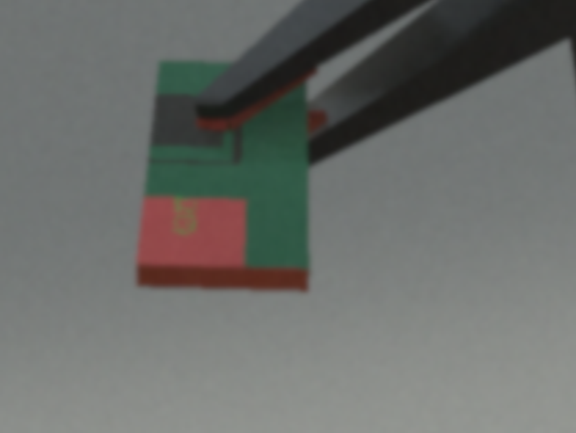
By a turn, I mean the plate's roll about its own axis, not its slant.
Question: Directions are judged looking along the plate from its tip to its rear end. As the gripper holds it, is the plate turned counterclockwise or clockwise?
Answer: clockwise

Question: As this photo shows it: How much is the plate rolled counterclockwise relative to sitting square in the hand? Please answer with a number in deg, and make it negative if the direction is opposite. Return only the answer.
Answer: -13

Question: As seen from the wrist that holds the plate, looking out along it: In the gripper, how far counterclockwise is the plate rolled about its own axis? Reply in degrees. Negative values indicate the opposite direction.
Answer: 13

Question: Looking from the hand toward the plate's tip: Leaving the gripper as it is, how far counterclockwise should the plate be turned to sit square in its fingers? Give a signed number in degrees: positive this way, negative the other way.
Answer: -13
